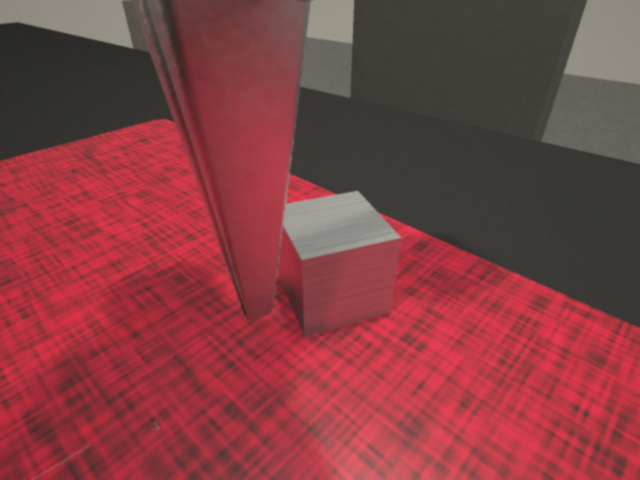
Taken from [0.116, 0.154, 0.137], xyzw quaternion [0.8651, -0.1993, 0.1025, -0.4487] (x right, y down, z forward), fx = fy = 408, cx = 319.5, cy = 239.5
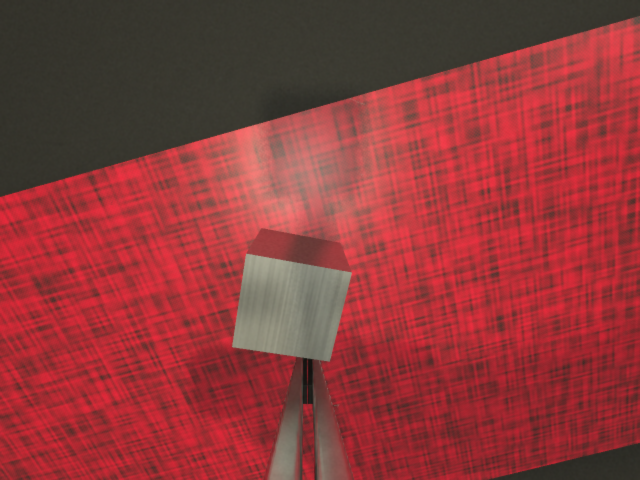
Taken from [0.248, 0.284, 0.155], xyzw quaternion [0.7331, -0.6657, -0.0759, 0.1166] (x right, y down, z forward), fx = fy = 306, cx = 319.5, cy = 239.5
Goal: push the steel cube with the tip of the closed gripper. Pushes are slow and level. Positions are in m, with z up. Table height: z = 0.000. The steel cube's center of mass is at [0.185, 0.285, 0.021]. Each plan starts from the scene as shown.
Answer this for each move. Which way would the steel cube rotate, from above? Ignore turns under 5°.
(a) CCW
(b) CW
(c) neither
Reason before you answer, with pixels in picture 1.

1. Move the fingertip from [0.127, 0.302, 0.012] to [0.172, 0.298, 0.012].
Center of mass: [332, 259]
Path: [200, 289] to [295, 267]
Looking along the push, its line passes 0.012 m left of the center of mass.
Pushing on the left turns it clockwise.
Answer: b

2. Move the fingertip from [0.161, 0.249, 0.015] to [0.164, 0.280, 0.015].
Center of mass: [332, 259]
Path: [318, 341] to [294, 289]
Looking along the push, its line passes 0.021 m left of the center of mass.
Pushing on the left turns it clockwise.
Answer: b
